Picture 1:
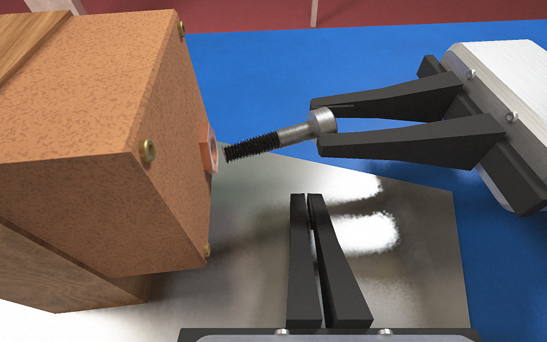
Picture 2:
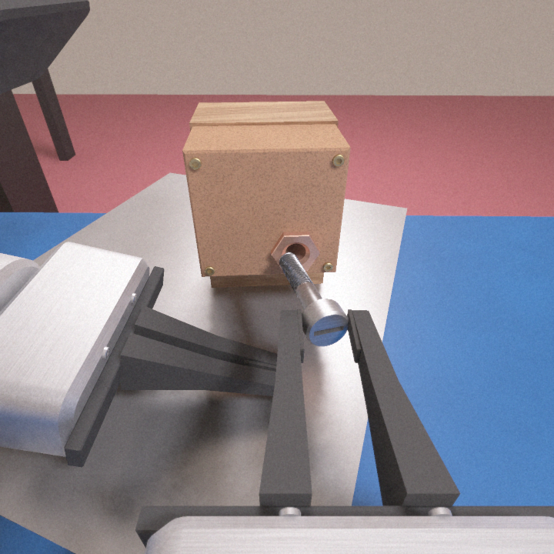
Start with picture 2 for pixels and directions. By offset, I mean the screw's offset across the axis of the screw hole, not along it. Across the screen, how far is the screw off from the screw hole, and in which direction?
5 mm to the left
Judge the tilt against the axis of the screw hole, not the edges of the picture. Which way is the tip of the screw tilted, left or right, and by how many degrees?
Left, 12.6 degrees
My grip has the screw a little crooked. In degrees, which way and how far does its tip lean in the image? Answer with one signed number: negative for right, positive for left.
12.6°
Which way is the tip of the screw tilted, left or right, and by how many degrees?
Left, 12.6 degrees
